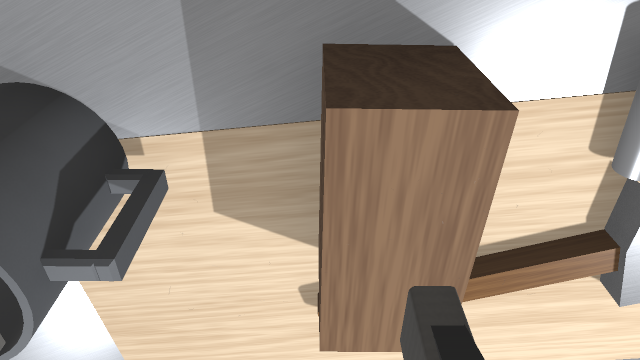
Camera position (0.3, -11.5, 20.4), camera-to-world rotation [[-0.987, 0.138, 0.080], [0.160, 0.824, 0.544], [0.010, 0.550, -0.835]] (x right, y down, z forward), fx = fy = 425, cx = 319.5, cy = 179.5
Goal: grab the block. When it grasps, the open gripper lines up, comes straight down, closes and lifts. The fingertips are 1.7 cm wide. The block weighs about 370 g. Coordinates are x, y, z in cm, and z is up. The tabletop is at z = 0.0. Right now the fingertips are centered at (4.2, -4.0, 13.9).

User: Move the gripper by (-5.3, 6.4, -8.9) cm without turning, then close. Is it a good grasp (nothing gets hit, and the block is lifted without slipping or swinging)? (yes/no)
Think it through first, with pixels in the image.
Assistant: Open fingertips: (290, 238) and (489, 238)
Their height above the table: 5.1 cm
Way in: clear.
The fingers overlap it by 2.4 cm from their tips.
Width at the pads: 6.3 cm
Once gripped, the pads press on it head-on.
Weight: about 370 g
Center of mass: (386, 201), 1.2 cm horizontally from the middle of where it's gripped
The pads can hold that.
Answer: yes

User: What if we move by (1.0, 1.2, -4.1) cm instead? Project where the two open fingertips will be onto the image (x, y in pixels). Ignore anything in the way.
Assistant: (62, 242) and (352, 242)
